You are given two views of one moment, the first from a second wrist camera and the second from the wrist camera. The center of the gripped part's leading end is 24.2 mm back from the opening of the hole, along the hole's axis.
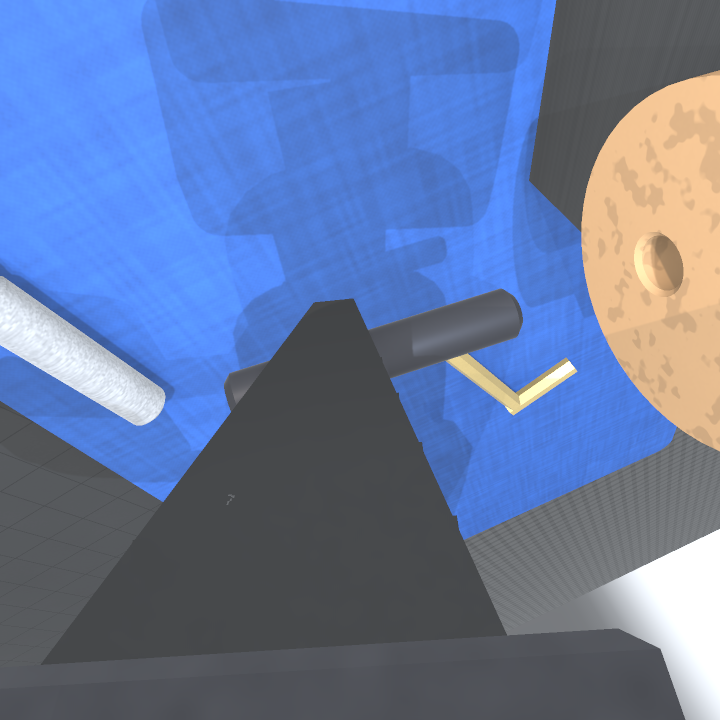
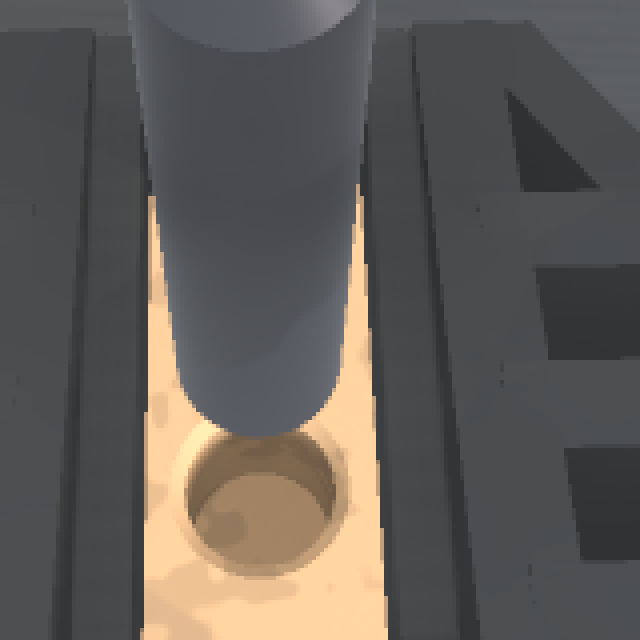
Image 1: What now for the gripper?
It's lined up and straight, so slide it straight in.
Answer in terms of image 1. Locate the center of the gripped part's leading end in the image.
(513, 311)
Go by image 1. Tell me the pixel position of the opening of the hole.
(657, 264)
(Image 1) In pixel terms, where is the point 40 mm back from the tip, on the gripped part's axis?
(250, 395)
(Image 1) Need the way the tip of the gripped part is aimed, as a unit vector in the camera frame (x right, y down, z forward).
[0.95, -0.30, 0.12]
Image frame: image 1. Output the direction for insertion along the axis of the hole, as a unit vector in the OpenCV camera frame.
[0.94, -0.31, 0.12]
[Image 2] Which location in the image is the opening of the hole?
(260, 488)
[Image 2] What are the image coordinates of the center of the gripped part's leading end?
(259, 364)
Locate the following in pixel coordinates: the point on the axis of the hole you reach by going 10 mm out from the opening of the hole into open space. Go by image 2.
(259, 443)
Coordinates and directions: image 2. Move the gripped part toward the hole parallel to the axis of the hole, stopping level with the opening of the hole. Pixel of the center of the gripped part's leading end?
(261, 487)
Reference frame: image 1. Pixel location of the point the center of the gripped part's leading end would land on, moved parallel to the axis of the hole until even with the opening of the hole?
(657, 264)
